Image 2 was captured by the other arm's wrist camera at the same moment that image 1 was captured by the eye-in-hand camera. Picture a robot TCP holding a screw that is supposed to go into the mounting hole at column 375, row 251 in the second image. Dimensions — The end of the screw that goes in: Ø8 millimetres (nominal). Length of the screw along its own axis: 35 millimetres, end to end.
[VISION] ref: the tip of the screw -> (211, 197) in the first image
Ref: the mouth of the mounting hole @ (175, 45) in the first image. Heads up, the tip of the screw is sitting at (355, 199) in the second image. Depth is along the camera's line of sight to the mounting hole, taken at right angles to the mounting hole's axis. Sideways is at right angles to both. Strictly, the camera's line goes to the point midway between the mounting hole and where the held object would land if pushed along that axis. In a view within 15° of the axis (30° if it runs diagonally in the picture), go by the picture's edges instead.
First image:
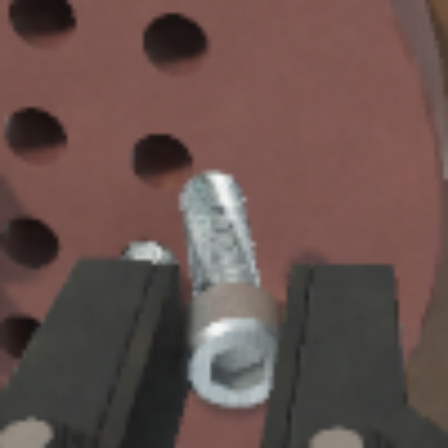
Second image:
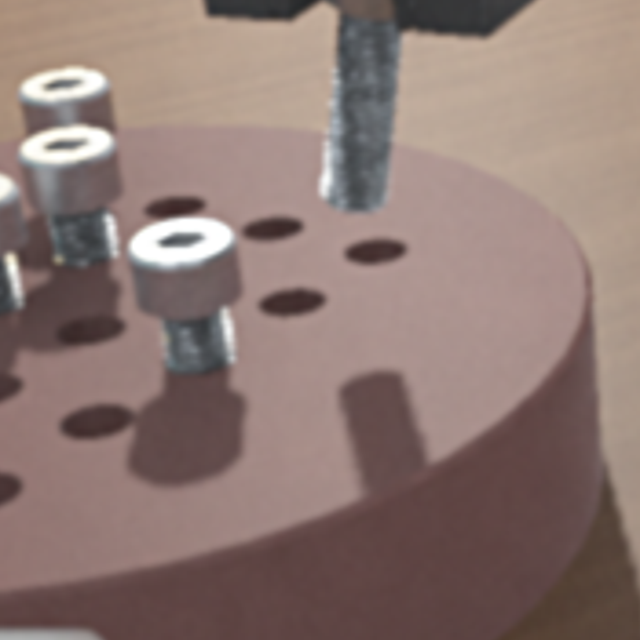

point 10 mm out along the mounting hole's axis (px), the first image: (162, 77)
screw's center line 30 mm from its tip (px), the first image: (235, 341)
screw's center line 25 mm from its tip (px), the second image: (371, 15)
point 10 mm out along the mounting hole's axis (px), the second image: (367, 181)
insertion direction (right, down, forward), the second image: [0.02, 0.88, 0.47]
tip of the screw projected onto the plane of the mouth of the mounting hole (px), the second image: (366, 301)
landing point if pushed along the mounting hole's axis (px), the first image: (226, 146)

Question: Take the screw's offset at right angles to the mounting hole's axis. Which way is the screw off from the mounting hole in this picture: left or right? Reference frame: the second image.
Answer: left

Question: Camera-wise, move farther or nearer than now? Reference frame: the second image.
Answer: Farther

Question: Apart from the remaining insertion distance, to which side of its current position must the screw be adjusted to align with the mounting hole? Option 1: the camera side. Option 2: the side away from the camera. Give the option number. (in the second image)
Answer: 2

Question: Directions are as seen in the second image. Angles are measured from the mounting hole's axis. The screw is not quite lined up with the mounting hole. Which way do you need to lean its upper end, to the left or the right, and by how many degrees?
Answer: To the left, 10°

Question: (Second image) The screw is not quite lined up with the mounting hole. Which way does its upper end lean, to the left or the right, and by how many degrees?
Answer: To the right, 10°

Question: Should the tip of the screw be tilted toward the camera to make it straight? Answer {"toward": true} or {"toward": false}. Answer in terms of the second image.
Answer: {"toward": true}

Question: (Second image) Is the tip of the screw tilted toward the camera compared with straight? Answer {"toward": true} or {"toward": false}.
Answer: {"toward": false}
